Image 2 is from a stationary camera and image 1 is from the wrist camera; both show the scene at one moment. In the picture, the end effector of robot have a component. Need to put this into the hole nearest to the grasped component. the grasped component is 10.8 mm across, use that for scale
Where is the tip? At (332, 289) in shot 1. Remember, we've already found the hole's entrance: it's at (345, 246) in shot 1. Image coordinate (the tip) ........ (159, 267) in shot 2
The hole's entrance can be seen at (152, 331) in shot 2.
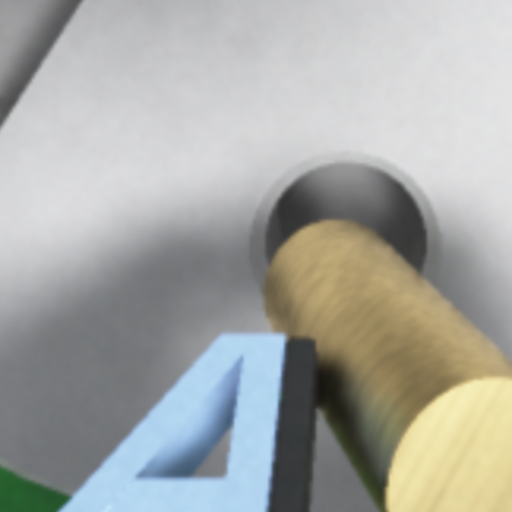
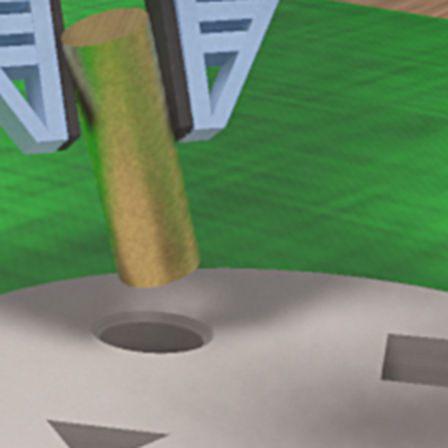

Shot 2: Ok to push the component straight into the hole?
Not yet. Tilt the component's back end 16° to the right and 9° away from the viewer, pivoting on its tip. Then slide it straight in.
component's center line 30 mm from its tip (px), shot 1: (464, 454)
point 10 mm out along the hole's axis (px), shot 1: (337, 286)
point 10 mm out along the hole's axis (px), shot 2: (158, 259)
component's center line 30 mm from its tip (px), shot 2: (110, 52)
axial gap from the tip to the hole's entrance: 0.009 m
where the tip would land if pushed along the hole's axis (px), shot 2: (153, 329)
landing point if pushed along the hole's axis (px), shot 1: (339, 254)
